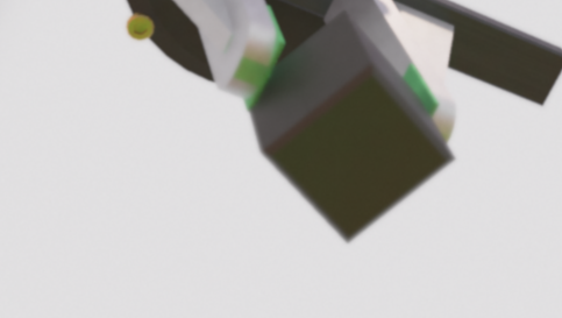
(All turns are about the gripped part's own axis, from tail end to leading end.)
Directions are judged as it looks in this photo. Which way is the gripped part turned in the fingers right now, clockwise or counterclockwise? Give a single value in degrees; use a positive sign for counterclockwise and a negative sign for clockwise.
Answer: -26

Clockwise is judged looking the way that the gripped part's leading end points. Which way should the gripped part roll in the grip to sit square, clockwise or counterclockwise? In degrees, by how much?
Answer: Clockwise, 26 deg

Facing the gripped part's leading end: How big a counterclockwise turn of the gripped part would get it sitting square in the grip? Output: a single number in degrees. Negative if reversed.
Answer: +26

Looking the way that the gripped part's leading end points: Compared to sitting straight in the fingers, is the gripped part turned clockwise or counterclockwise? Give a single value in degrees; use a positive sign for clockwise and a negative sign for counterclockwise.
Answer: -26
